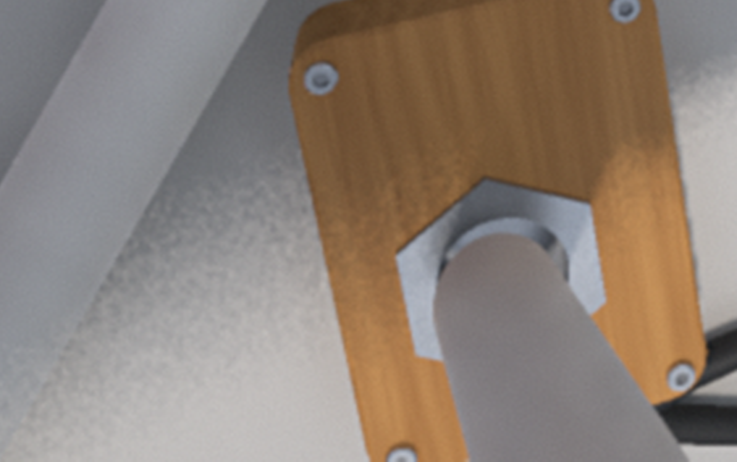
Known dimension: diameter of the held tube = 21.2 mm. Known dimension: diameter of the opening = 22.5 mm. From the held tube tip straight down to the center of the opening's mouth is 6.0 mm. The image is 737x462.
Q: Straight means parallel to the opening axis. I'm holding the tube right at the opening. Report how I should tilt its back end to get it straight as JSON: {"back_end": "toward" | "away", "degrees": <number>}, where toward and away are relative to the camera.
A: {"back_end": "away", "degrees": 21}

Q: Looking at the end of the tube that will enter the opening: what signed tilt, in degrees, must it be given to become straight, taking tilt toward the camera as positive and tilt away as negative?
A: 21°

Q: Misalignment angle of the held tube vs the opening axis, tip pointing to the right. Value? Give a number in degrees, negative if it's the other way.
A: -6

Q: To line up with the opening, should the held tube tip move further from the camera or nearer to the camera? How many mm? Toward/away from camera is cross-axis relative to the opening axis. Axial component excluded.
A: 1 mm further
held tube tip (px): (498, 303)
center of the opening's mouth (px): (503, 279)
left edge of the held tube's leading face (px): (433, 321)
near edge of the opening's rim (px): (495, 220)
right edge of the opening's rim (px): (569, 263)
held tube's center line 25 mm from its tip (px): (524, 359)
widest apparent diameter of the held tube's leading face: 146 px
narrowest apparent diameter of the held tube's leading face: 126 px
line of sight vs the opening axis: 38°
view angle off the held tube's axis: 19°
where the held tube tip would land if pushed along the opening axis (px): (494, 278)
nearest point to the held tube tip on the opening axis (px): (507, 304)
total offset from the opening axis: 2 mm
